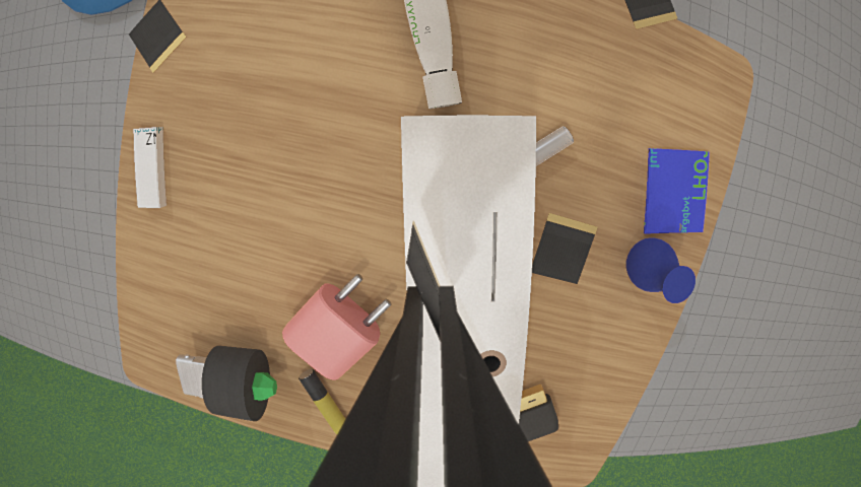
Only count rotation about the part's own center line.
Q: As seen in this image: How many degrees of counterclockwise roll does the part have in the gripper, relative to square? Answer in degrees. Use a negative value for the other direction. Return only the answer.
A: 19.6

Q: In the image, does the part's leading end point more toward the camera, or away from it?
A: Away

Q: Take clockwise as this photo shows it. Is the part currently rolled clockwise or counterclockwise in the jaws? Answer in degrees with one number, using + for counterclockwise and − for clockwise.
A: 19.6

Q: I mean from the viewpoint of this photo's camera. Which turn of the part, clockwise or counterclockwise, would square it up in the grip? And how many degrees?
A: Clockwise, 19.6°
